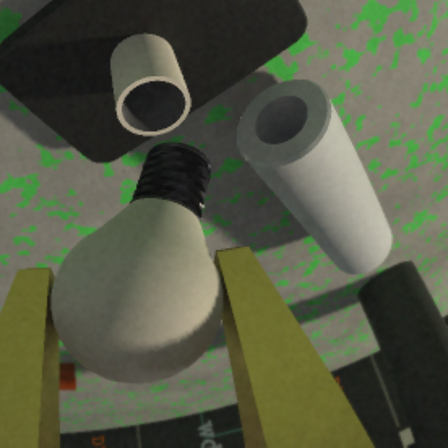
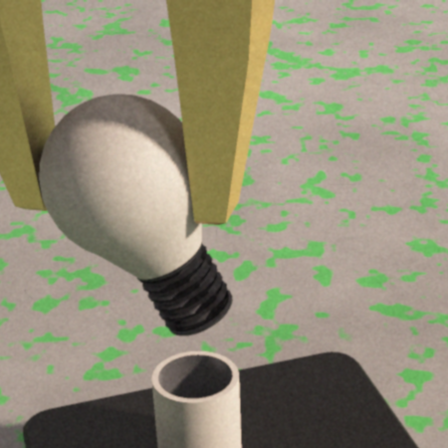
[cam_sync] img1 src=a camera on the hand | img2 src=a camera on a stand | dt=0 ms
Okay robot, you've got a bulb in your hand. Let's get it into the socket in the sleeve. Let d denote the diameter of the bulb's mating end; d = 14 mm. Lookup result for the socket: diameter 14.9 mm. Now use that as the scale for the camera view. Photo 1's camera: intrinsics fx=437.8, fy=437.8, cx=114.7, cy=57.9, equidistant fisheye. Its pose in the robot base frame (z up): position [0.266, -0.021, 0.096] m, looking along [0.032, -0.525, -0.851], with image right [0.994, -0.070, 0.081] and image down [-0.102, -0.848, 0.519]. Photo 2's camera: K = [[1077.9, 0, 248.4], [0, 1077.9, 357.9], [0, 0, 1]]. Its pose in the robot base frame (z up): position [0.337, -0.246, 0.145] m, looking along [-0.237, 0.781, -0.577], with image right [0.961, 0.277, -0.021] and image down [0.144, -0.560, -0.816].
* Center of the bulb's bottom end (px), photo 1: x=179, y=162
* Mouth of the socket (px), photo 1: x=153, y=107
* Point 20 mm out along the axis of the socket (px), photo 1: x=169, y=169
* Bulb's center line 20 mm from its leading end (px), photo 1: x=154, y=247
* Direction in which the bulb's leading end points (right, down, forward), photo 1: [0.31, -0.60, 0.74]
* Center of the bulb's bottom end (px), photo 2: x=201, y=314
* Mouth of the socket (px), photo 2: x=195, y=376
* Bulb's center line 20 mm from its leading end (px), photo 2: x=151, y=228
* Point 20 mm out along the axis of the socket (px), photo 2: x=190, y=290
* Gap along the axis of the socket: 16.5 mm
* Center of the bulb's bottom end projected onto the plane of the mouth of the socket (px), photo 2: x=205, y=384
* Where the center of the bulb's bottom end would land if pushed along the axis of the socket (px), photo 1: x=165, y=113

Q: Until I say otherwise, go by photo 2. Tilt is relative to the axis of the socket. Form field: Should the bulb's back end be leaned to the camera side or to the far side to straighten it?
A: The back end should be leaned 2.3° to the camera side.

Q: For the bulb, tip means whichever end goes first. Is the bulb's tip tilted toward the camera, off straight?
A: Yes.

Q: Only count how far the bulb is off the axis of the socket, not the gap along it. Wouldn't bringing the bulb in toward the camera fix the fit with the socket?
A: No

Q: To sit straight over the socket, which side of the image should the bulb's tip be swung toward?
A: Left

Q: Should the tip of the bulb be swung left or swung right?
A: It should be swung left.
